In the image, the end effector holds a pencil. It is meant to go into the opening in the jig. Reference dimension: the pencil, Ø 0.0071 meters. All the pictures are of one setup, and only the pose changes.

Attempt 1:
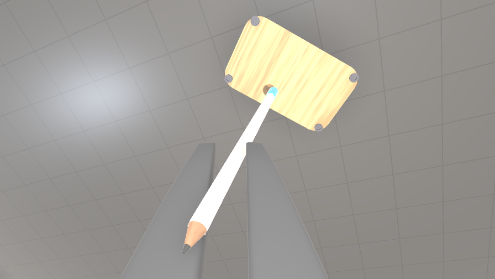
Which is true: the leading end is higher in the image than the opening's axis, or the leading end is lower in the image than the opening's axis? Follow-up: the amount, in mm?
higher, 2.1 mm
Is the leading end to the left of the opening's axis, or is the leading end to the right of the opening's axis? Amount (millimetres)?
right, 4.1 mm
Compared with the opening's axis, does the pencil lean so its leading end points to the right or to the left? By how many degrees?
right, 9 deg
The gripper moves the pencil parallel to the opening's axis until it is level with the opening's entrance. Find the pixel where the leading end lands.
[273, 88]
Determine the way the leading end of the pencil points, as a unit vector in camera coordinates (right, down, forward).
[0.27, -0.50, 0.82]

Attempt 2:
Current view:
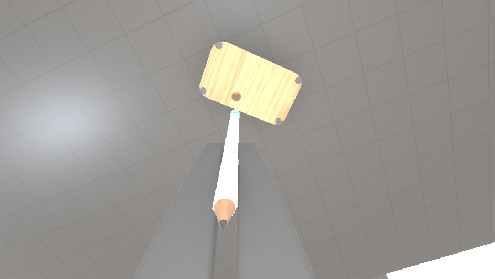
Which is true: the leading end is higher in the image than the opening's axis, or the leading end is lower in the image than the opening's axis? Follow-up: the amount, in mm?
lower, 2.2 mm
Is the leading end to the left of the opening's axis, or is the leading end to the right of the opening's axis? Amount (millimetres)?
right, 0.2 mm
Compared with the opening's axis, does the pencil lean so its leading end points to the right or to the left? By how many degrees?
0 deg
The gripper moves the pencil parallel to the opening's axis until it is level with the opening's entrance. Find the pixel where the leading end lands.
[236, 98]
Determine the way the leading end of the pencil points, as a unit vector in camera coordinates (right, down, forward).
[-0.03, -0.31, 0.95]

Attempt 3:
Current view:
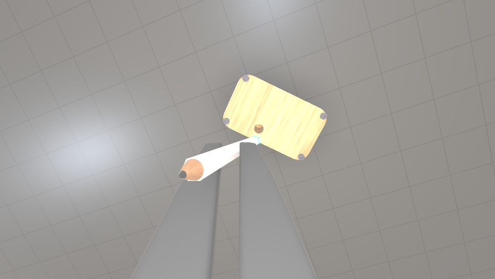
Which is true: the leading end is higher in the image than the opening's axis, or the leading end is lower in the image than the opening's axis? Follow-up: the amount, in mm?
lower, 1.6 mm
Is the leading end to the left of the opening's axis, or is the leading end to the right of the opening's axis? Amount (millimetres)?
left, 0.7 mm
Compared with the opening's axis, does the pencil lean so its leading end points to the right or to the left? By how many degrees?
right, 6 deg
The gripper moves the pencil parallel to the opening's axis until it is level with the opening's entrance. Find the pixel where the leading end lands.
[258, 130]
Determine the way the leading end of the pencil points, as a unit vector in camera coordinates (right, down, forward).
[0.18, -0.06, 0.98]
